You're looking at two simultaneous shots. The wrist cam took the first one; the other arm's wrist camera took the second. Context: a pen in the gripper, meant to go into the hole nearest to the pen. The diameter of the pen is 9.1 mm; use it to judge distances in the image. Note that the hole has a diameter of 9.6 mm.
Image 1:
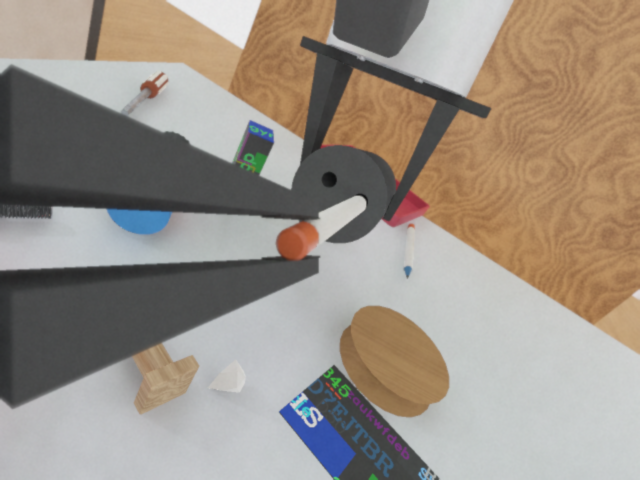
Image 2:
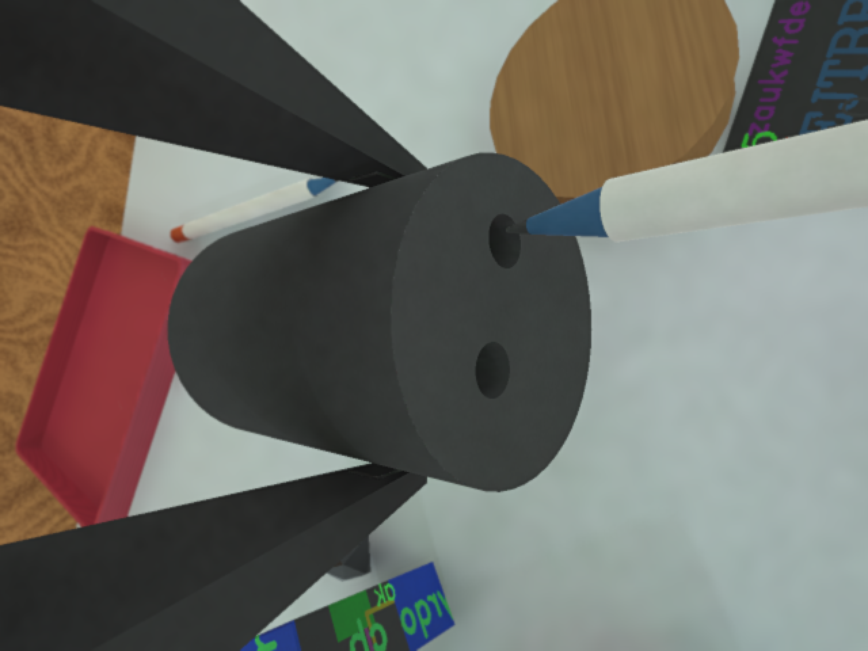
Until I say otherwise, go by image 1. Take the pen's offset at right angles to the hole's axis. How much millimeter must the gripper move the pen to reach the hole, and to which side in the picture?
1.9 mm to the left
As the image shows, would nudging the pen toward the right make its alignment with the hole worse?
Yes
